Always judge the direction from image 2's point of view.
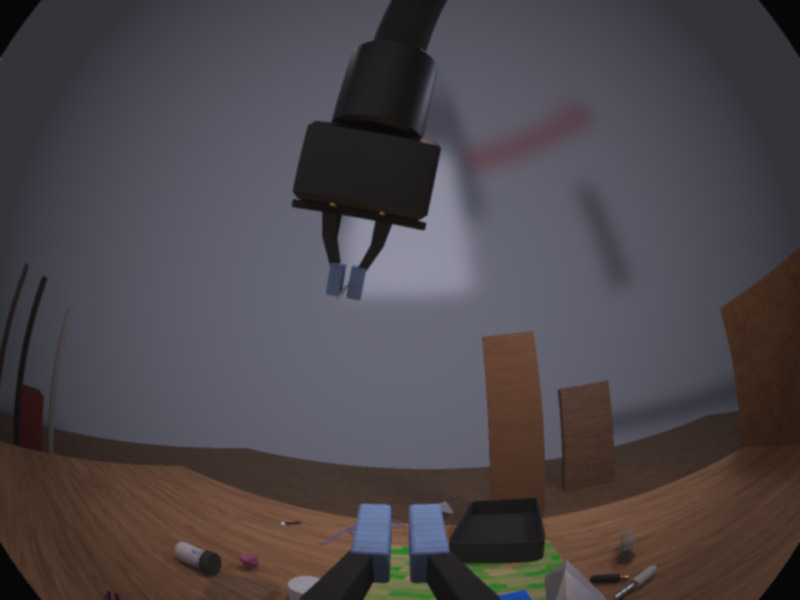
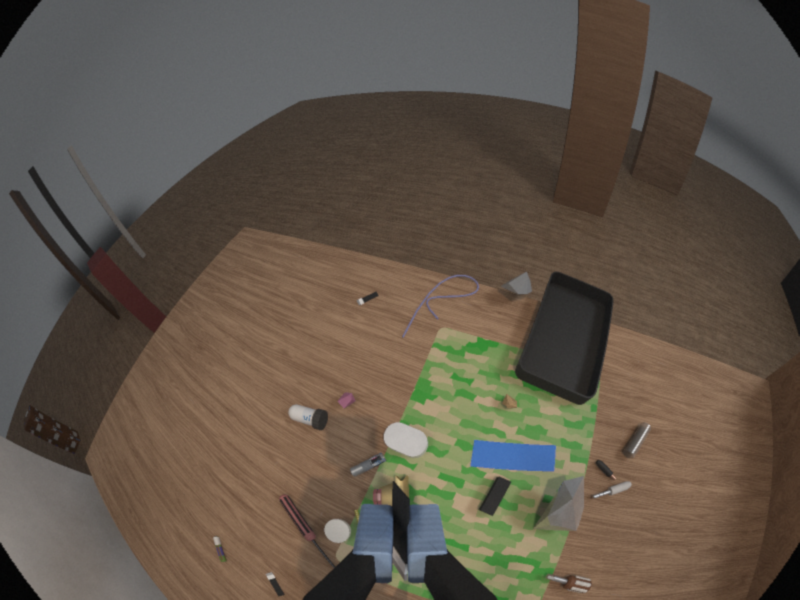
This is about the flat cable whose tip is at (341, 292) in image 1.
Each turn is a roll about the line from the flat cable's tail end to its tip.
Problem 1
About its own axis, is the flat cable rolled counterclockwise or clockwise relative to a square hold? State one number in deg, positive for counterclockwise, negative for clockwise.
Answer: 23

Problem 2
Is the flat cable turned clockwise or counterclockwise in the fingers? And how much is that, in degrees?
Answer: counterclockwise, 23°
